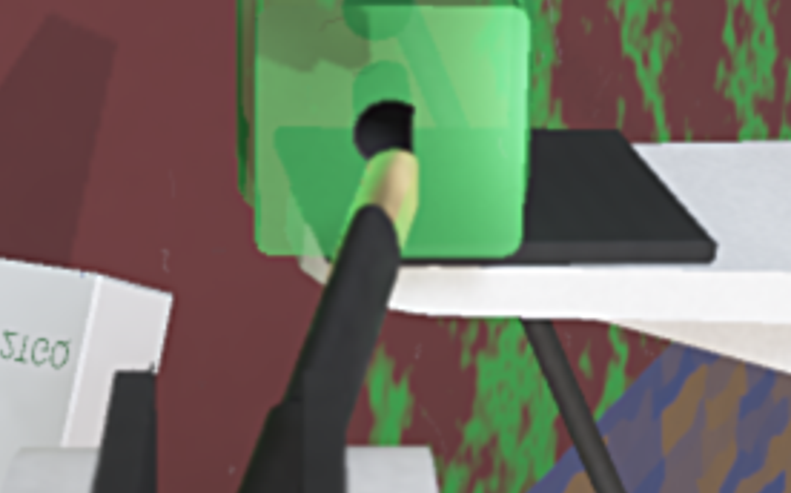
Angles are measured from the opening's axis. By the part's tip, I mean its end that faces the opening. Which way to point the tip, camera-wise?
Away from the camera.

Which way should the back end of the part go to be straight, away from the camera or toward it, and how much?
Toward the camera, 11 degrees.

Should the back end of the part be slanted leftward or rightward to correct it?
It should be slanted rightward.

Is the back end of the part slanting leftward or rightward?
It slants leftward.

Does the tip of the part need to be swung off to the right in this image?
No.

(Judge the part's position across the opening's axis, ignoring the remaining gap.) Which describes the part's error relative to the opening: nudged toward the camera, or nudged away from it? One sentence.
It's nudged toward the camera.
